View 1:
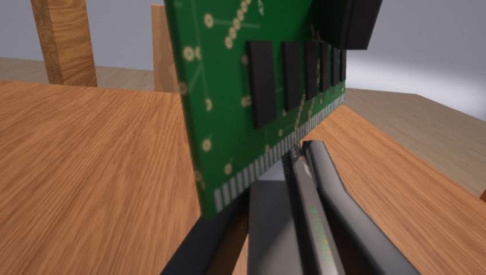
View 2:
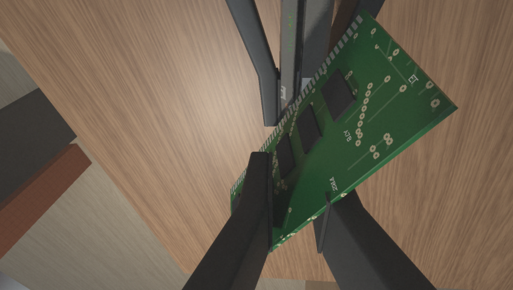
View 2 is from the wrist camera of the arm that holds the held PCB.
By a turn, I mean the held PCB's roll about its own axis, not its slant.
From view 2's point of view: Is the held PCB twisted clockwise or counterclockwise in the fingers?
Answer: clockwise
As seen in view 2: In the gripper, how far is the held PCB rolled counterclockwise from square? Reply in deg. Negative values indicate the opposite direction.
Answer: -29
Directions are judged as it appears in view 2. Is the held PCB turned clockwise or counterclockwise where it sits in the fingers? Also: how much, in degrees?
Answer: clockwise, 29°
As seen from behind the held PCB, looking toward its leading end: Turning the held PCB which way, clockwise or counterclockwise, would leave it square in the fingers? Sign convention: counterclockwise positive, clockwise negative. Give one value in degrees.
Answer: +29
